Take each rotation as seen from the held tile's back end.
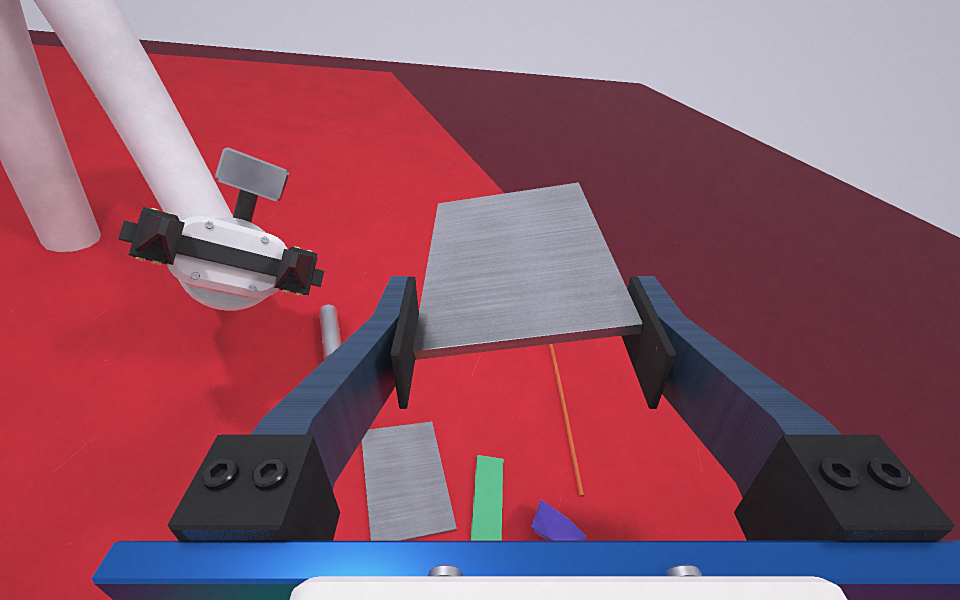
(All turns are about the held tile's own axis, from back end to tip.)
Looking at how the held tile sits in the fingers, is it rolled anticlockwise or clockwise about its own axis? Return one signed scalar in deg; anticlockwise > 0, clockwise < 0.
9
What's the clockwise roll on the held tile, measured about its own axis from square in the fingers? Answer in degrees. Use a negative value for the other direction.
-9
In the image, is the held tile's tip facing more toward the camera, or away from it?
away
